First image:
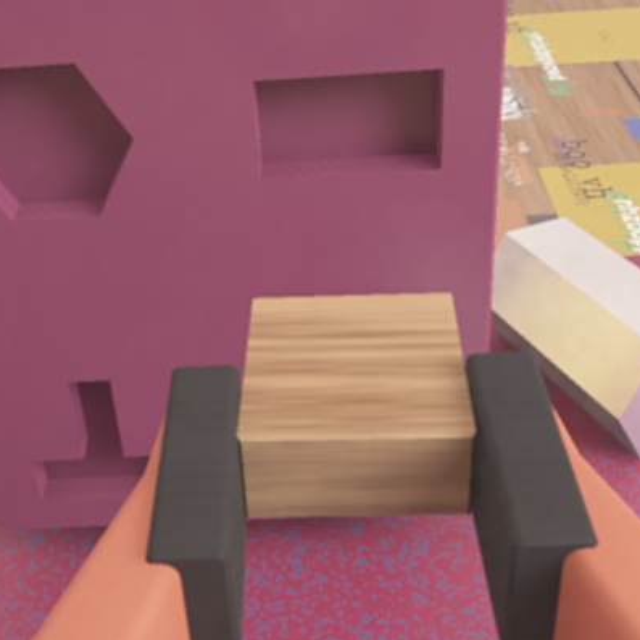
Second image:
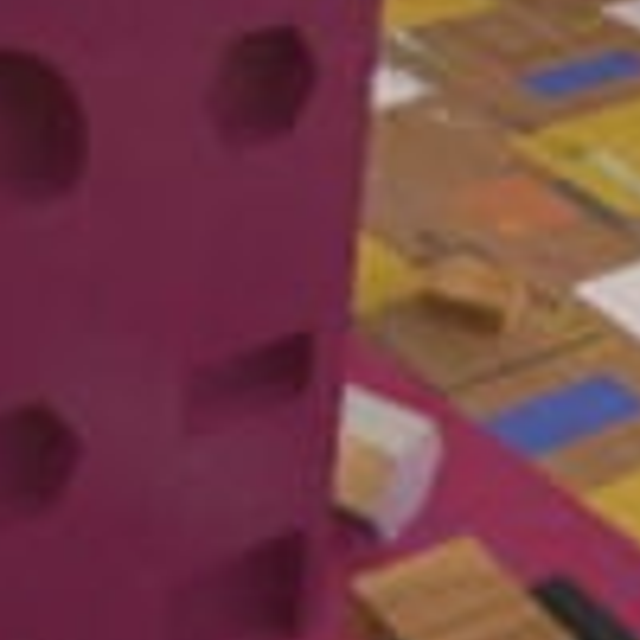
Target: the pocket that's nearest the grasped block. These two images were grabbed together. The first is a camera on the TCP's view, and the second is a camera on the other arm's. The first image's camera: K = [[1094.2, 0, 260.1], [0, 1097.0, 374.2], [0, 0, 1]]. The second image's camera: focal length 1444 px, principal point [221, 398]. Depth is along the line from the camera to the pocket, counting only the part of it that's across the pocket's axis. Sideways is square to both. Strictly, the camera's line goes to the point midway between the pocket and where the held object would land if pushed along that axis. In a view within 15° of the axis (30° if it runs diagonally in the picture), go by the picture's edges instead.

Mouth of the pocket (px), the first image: [349, 126]
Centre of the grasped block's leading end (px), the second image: [405, 580]
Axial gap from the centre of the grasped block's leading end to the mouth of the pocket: 52.7 mm
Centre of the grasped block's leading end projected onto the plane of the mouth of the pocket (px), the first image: [334, 159]
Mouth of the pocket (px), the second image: [248, 385]
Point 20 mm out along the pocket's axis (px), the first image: [356, 178]
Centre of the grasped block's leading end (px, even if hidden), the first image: [352, 332]
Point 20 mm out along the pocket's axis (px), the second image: [308, 443]
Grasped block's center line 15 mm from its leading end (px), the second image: [460, 638]
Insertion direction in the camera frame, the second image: [-0.53, -0.53, 0.66]
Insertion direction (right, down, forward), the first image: [0.01, -0.57, 0.82]
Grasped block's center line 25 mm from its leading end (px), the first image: [355, 459]
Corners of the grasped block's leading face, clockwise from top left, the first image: [256, 299], [447, 294], [445, 364], [262, 368]

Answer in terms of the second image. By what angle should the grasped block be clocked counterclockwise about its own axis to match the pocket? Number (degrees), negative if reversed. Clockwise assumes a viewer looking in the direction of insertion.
0
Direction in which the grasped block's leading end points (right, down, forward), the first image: [0.05, -0.57, 0.82]

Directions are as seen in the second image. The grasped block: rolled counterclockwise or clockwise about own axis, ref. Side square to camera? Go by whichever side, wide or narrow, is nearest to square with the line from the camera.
Clockwise

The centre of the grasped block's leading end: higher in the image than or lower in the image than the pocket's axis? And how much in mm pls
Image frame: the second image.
Lower, 5.4 mm
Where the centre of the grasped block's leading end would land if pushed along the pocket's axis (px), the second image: [236, 412]
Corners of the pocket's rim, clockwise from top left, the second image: [181, 373], [315, 326], [309, 396], [180, 444]

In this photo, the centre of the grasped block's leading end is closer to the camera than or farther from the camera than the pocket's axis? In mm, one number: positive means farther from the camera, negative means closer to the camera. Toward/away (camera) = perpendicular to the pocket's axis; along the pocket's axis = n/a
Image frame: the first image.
5.4
